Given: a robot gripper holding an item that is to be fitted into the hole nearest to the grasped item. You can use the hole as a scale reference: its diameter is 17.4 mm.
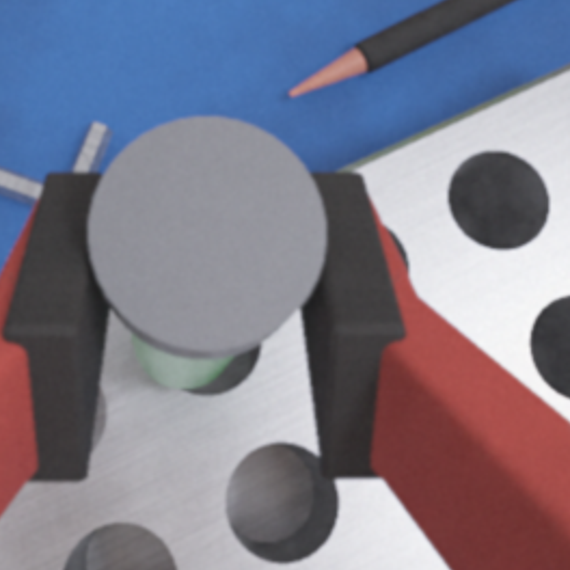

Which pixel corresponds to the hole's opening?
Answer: (207, 339)
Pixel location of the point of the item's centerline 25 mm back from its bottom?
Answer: (188, 318)
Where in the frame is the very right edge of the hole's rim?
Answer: (262, 339)
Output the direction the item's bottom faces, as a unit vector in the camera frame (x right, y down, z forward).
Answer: [-0.07, 0.30, 0.95]
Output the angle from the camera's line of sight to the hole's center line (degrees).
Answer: 6
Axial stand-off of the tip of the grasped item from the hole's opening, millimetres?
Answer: Can't tell exactly from nearly end-on: about 0 to 6 mm. A side view would settle it.
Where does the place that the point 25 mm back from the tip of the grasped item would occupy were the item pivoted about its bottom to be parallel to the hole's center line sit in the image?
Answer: (181, 318)
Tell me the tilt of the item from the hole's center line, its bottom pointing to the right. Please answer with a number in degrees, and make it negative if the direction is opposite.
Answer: -2
